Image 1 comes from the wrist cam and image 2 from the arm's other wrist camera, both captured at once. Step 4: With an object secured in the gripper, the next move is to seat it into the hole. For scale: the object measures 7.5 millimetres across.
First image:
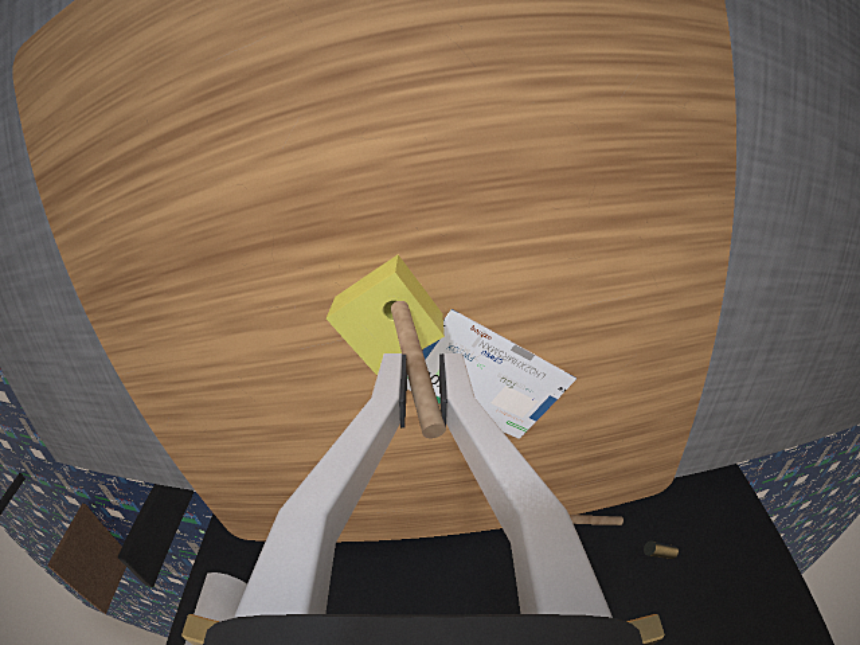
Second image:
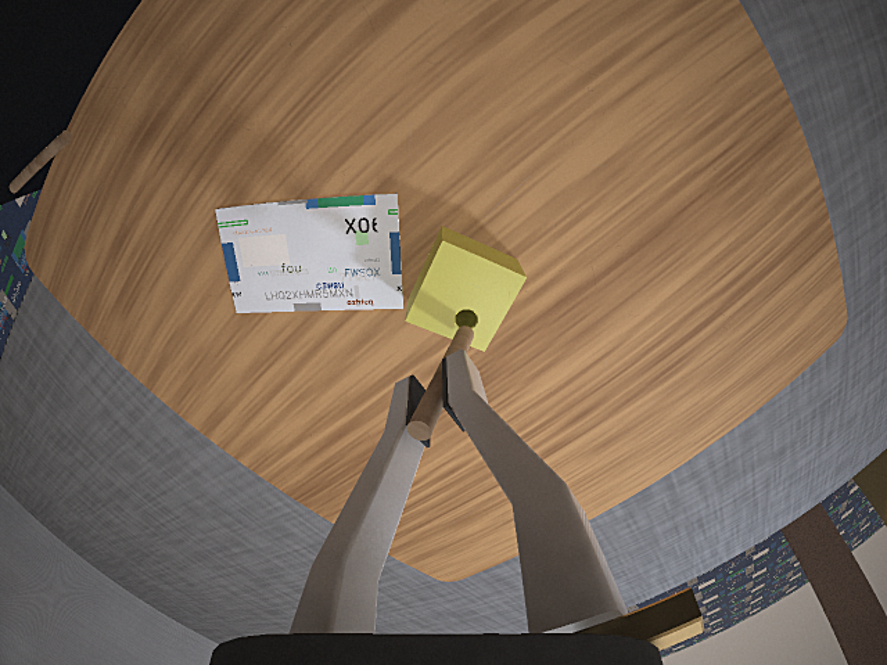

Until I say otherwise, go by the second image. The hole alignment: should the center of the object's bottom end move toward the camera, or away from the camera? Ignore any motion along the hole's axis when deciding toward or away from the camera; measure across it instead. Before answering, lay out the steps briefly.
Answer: The second image: tip at (465, 334), hole at (466, 319)
The first image: tip at (399, 307), hole at (394, 311)
Let g be the gap along the axis, d the offset away from the second image's camera, and s the offset to the right in the second image
s ≈ -1.0 mm
In the second image it looks 5.8 mm out along the axis: 0.47 g + 0.88 d + 0.01 s = 5.8
In the first image it looks -1.6 mm out along the axis: 0.47 g - 0.85 d - 0.23 s = -1.6
Solving: g = 4.1 mm, d = 4.4 mm
So: toward

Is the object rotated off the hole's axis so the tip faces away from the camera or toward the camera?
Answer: away

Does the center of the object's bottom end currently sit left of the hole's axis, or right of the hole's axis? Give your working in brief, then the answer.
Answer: Tip at (465, 334), hole at (466, 319)
Gap along the axis ≈ 4.2 mm
Pushed straight in, it lands at (464, 329)
Its miss has a component of 2.4 px left
Scale that way ≈ 2.38 px/mm
Offset = 2.4 / 2.38 = 1.0 mm
So: left

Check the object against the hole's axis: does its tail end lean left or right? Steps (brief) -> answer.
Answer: Tip at (465, 334)
50 mm back along its center line: (432, 404)
If it were straight, that would be at (474, 412)
The difference has a component of 41.1 px left
At about 3.18 px/mm, that's 41.1 / 3.18 = 12.9 mm
Its tail end leans asin(12.9 / 50) = 15° that way, so its tip points right
So: left
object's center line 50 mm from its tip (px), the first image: (424, 398)
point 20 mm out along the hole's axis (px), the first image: (391, 334)
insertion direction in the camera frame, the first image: [0.00, -0.49, 0.87]
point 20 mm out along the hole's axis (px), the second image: (469, 344)
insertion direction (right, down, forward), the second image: [0.00, -0.49, 0.87]
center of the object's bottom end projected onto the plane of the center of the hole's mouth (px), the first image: (400, 303)

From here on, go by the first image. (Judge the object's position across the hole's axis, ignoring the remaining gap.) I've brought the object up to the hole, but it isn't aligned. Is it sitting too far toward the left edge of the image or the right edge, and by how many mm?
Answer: The right edge, 2.2 mm
